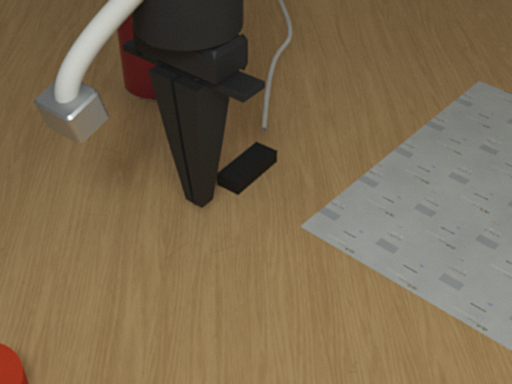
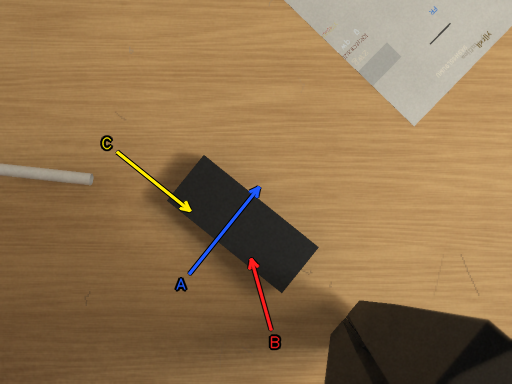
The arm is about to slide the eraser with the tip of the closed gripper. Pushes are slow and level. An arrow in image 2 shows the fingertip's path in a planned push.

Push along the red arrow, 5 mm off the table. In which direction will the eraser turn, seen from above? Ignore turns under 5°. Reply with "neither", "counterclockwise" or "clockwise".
counterclockwise
